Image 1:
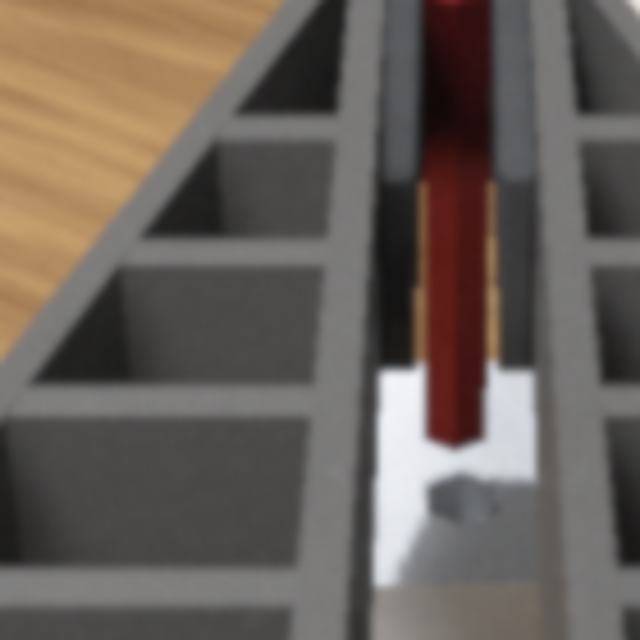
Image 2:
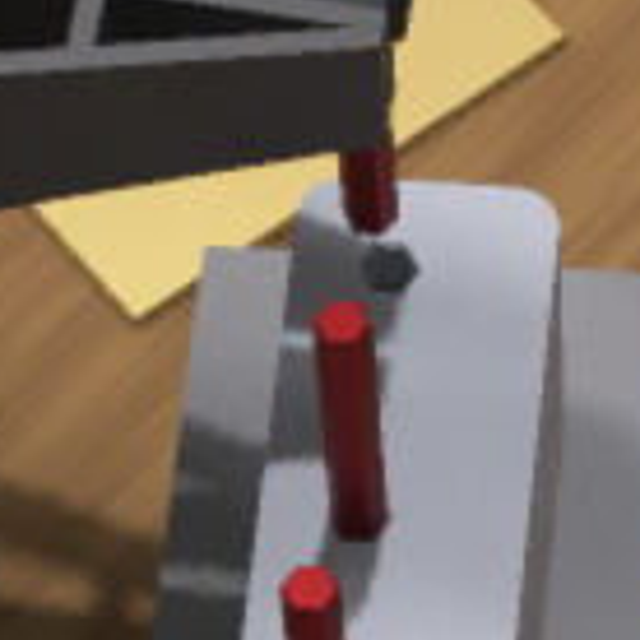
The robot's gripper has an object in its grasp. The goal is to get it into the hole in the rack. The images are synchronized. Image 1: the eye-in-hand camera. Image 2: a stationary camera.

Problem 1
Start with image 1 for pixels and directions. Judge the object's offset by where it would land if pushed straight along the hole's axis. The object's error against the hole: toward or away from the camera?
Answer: Toward
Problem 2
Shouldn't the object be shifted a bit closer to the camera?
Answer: No
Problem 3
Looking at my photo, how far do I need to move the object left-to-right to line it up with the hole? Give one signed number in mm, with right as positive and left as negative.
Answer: +0.6 mm
